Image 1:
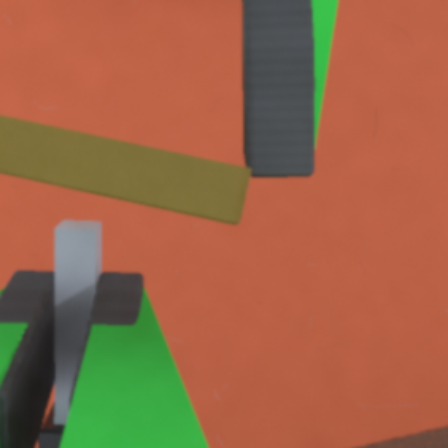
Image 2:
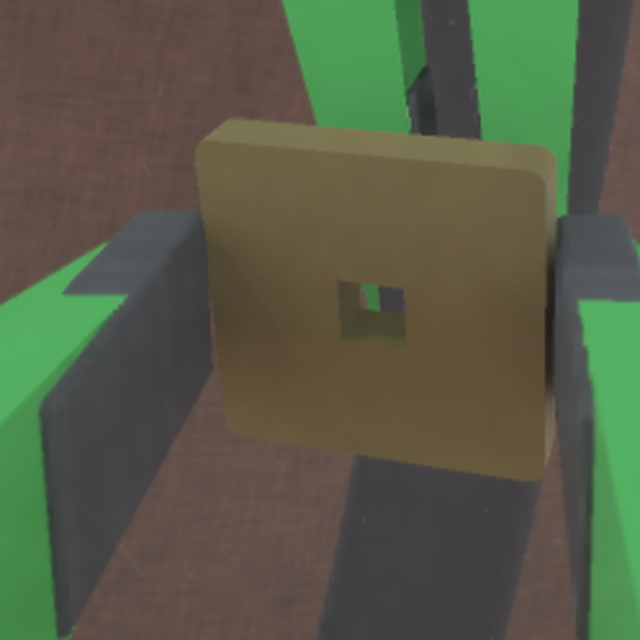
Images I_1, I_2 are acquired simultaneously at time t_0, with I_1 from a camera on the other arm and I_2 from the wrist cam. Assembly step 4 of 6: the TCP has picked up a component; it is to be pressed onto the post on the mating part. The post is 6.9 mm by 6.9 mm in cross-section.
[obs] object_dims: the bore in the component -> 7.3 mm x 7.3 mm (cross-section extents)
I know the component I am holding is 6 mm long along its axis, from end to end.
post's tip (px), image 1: (79, 224)
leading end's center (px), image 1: (97, 183)
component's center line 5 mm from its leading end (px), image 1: (105, 146)
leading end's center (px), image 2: (390, 284)
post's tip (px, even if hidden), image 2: (467, 425)
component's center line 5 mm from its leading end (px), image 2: (375, 308)
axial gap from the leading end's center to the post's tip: 11 mm
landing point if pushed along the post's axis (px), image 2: (404, 244)
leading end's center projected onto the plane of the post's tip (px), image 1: (96, 264)

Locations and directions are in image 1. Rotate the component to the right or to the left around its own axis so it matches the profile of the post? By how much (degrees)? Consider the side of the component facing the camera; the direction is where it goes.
1° right

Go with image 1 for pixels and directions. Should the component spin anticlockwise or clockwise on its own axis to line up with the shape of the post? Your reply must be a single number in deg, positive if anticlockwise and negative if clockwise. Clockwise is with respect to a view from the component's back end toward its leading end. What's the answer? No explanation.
+1

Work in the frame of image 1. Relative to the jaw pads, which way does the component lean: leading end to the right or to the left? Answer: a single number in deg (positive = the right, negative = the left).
-13

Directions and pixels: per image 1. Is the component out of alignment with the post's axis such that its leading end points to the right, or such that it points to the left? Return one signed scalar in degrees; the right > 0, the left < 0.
-11

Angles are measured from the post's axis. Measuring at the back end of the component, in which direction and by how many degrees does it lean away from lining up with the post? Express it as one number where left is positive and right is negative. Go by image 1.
-11°

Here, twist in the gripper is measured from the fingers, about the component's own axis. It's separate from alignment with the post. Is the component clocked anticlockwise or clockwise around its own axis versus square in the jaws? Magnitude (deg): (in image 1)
1° anticlockwise

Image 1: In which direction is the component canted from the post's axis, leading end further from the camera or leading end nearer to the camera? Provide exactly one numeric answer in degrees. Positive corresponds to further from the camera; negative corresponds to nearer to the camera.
-5

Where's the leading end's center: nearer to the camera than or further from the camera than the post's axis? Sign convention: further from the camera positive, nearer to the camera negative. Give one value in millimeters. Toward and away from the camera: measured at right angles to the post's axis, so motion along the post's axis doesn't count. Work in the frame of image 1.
-25

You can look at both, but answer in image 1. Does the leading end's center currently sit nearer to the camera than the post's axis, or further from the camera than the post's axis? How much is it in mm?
25 mm nearer

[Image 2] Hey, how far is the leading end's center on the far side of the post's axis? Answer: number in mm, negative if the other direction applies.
-22

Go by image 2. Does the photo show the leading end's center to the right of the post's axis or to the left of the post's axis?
left

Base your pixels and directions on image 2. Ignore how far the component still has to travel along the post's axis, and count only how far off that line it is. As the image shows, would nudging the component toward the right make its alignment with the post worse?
No
